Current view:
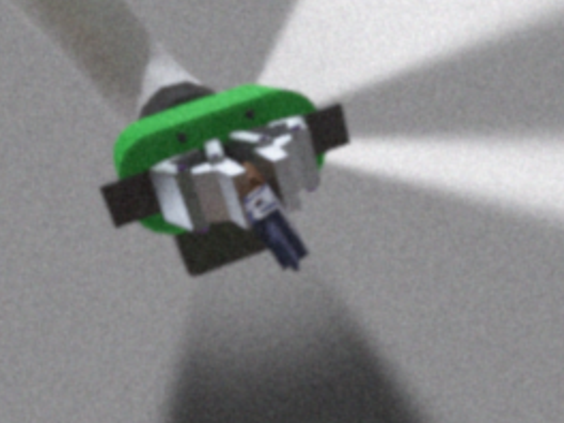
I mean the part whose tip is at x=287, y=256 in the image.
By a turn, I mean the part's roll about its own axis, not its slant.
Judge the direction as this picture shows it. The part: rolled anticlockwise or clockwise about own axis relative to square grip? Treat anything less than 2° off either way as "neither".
anticlockwise
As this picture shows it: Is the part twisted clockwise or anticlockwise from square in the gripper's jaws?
anticlockwise
